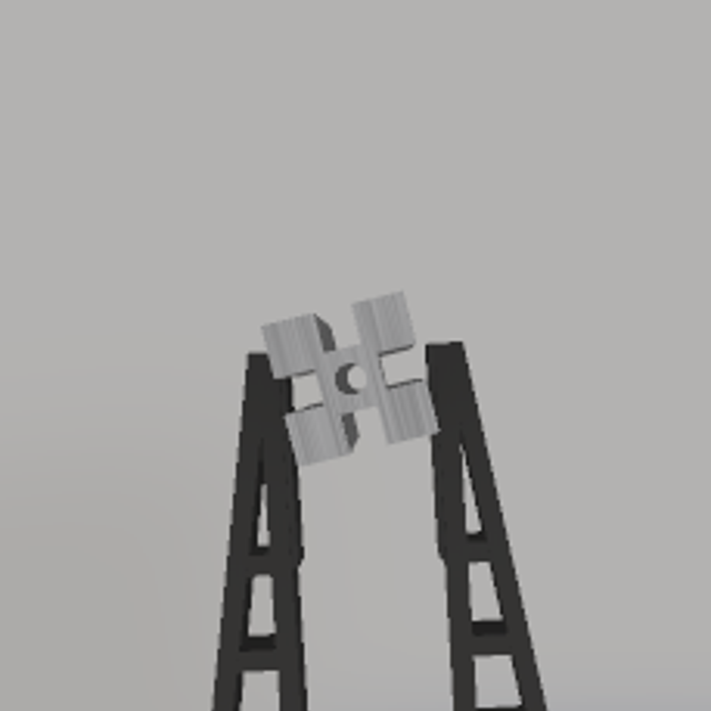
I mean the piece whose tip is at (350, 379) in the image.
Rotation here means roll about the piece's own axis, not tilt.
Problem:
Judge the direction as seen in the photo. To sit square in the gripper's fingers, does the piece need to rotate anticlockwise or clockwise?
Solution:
clockwise
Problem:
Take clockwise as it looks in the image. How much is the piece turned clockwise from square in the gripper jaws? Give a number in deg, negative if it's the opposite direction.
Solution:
-11
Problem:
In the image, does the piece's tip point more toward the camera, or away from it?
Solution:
toward
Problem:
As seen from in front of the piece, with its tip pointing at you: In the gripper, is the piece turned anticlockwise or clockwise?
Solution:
anticlockwise
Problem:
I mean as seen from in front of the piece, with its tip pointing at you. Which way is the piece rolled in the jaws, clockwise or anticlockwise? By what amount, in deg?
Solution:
anticlockwise, 11°
